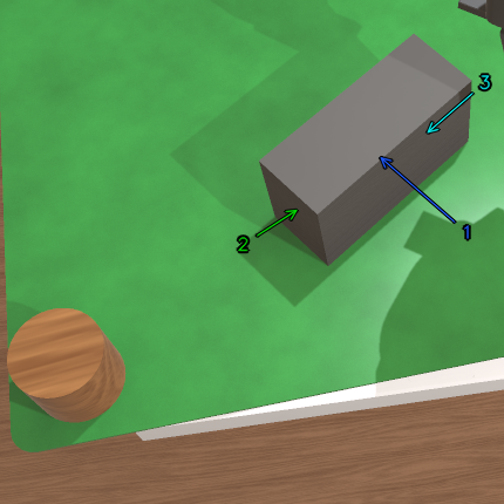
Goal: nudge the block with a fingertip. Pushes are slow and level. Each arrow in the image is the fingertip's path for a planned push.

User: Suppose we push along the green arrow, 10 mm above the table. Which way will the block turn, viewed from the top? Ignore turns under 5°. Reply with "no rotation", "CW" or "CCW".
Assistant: no rotation
